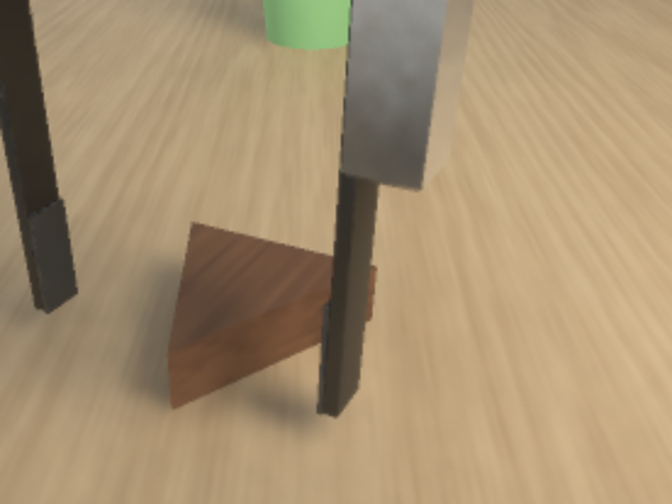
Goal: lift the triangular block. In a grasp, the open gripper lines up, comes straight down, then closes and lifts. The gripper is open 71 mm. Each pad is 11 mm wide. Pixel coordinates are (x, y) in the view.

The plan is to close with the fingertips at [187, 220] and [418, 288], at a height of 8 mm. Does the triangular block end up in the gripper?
No.
